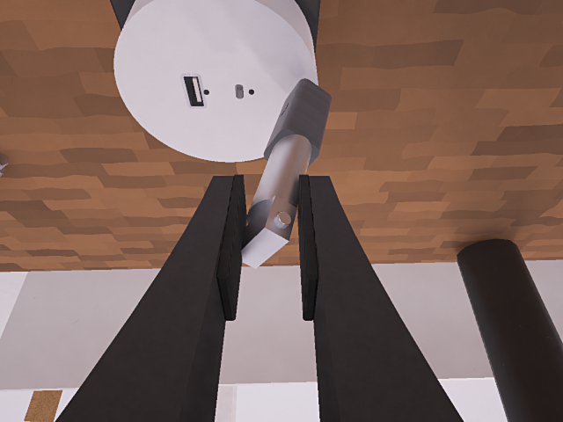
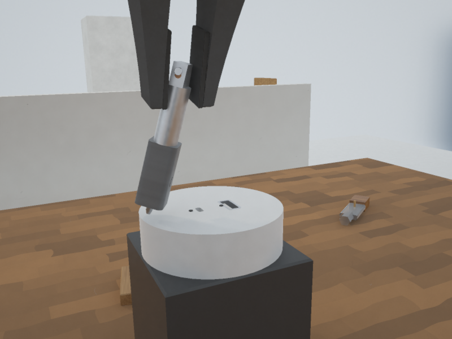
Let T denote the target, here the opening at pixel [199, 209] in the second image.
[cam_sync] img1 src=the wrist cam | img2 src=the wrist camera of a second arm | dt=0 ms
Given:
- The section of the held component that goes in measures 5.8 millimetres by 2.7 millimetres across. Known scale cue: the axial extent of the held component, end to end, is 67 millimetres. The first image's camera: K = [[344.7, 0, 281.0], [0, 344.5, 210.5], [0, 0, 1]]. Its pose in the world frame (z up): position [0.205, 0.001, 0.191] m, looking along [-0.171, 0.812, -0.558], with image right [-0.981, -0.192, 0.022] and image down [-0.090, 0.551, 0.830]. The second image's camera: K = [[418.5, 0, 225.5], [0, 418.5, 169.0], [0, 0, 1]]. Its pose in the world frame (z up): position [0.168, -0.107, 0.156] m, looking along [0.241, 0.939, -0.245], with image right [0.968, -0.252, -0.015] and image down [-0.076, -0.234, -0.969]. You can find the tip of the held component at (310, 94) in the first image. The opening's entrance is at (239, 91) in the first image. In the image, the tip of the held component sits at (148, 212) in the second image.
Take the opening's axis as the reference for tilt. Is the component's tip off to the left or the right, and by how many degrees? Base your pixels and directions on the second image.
The left, 16°
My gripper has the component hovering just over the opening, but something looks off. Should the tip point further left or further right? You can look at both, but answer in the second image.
Further right.
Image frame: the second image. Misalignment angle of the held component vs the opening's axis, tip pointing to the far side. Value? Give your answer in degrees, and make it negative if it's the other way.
4
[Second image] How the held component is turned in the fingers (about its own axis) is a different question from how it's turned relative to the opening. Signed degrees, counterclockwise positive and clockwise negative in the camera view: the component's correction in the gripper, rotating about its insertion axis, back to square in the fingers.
31°
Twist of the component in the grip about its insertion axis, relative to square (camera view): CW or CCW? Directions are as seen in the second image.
CW
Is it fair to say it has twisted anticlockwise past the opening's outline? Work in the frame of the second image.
No
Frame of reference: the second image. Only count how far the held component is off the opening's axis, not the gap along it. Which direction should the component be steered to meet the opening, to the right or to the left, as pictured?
It should be steered to the right.
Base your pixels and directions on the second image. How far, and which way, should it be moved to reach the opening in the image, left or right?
23.1 mm right
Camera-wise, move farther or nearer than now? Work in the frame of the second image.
Farther
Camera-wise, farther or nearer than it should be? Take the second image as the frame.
Nearer
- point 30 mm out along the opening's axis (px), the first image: (234, 154)
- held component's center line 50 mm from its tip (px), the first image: (277, 194)
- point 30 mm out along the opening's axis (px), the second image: (197, 147)
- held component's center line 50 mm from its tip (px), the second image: (174, 104)
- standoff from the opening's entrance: 0.0030 m
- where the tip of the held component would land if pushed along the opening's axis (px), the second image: (149, 218)
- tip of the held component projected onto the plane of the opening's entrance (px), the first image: (309, 88)
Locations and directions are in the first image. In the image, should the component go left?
Yes
